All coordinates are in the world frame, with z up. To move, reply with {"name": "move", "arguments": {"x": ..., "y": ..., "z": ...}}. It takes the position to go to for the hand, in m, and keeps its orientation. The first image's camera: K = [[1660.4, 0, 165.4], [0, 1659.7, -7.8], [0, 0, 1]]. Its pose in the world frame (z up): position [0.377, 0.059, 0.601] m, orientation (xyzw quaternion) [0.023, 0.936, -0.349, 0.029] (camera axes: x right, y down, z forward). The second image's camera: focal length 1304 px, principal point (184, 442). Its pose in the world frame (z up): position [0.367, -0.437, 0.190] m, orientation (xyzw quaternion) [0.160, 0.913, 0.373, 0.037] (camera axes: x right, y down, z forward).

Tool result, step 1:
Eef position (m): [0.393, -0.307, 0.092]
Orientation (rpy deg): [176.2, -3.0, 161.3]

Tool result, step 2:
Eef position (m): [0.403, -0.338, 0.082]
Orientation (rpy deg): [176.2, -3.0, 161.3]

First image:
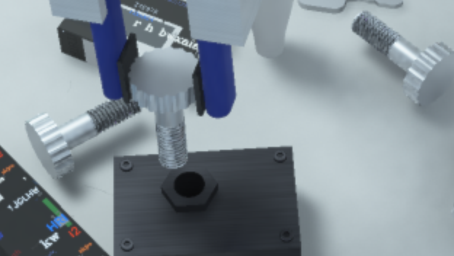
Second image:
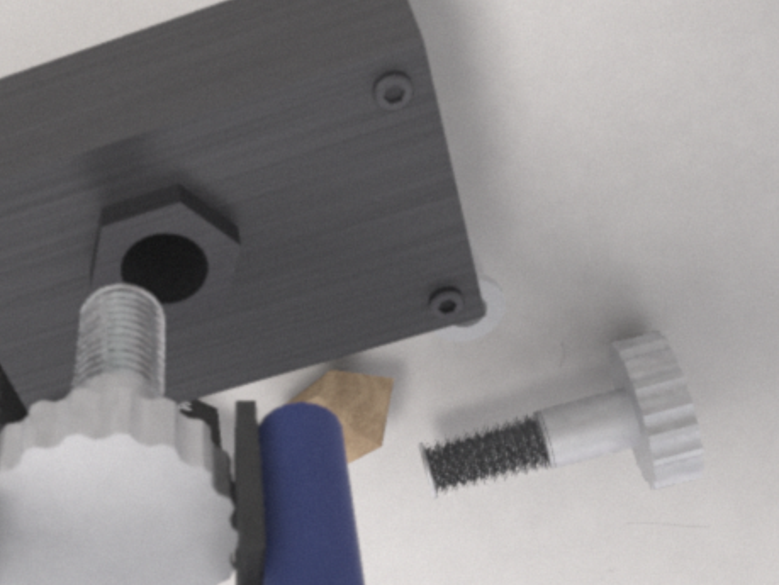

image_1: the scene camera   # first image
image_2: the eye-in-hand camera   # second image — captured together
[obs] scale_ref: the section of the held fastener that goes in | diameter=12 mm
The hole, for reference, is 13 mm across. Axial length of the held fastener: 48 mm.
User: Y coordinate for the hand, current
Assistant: -0.338

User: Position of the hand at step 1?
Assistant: [0.393, -0.307, 0.092]

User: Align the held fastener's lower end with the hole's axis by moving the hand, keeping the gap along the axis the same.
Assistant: {"name": "move", "arguments": {"x": 0.398, "y": -0.334, "z": 0.082}}
